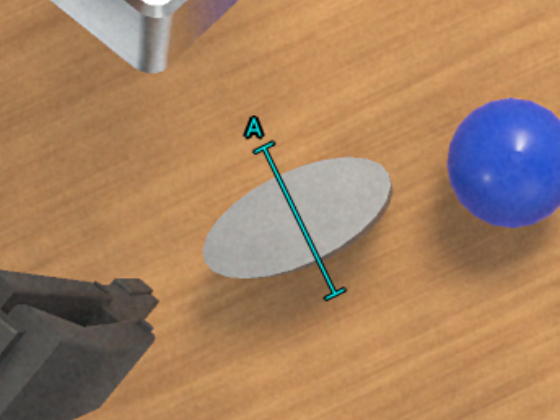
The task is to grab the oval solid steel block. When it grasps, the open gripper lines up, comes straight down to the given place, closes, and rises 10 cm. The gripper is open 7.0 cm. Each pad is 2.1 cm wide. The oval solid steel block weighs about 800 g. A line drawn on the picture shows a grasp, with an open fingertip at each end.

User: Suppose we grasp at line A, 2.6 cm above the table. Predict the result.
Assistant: It's held firmly, and lifts cleanly.
